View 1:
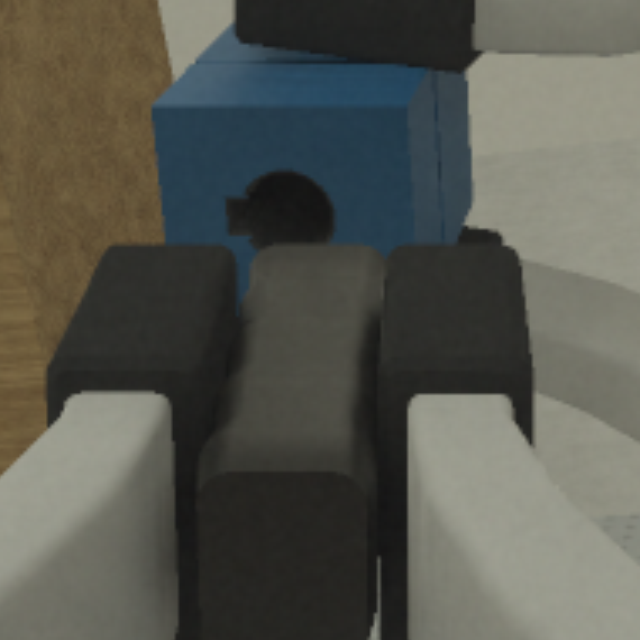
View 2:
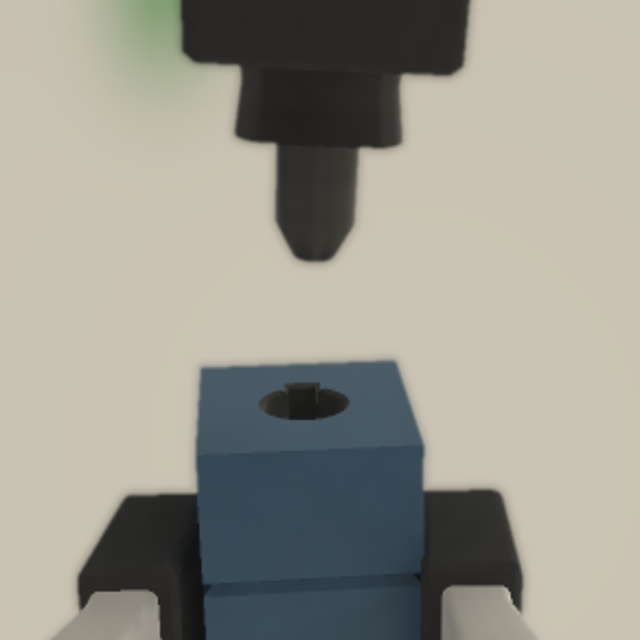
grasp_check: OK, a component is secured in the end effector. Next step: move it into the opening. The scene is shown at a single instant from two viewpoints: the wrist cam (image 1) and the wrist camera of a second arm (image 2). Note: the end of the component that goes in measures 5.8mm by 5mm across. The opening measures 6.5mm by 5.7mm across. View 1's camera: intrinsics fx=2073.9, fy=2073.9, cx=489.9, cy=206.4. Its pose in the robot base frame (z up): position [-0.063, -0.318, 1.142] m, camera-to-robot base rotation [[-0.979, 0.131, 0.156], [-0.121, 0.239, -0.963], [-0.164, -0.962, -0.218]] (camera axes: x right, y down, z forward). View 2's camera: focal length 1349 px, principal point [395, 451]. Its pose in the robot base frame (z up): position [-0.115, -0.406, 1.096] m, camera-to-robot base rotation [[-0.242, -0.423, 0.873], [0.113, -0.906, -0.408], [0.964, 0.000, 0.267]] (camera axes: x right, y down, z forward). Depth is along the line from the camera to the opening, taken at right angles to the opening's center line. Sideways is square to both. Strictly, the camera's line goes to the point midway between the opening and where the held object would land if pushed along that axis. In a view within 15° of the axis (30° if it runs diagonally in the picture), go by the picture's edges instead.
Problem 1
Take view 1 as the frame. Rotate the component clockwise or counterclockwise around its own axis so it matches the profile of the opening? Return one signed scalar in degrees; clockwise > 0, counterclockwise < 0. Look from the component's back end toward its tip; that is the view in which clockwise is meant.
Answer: -3
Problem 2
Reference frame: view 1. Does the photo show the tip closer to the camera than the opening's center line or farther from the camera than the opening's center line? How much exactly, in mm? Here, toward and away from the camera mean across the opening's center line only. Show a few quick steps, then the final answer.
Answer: View 1: tip at [328, 280], opening at [287, 217]
View 2: tip at [313, 253], opening at [304, 403]
Let g be the gap along the axis, d the offset away from view 1's camera, and s the offset to the right in view 1
s ≈ 4.1 mm
In view 1 it looks 1.7 mm out along the axis: 0.42 g + 0.91 d - 0.03 s = 1.7
In view 2 it looks 9.2 mm out along the axis: 0.93 g + 0.19 d - 0.32 s = 9.2
Solving: g = 12.0 mm, d = -3.5 mm
Final answer: closer, 3.5 mm
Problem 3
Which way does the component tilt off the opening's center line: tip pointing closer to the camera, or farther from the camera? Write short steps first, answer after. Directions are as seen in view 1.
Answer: Tip at [328, 280]
30 mm back along its center line: [293, 507]
If it were straight, that would be at [183, 539]
The difference has a component of 77.6 px closer to the camera
At about 19.74 px/mm, that's 77.6 / 19.74 = 3.9 mm
Its back end leans asin(3.9 / 30) = 7° that way, so its tip points farther from the camera
Final answer: farther
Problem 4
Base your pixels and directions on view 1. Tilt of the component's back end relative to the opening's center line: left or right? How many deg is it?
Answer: right, 6 deg
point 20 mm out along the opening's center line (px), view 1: [202, 346]
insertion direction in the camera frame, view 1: [0.14, -0.34, 0.93]
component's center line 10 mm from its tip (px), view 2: [319, 94]
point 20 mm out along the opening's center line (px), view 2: [295, 107]
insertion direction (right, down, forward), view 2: [0.00, 0.92, 0.40]
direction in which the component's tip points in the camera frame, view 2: [-0.07, 0.84, 0.54]
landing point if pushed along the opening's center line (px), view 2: [318, 432]
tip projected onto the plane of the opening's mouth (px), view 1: [369, 208]
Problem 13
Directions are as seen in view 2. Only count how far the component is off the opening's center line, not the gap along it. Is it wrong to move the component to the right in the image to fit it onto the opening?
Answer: Yes
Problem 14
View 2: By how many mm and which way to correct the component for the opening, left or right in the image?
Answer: 0.9 mm left
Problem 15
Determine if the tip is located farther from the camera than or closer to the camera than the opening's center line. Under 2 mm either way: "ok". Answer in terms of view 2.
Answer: closer
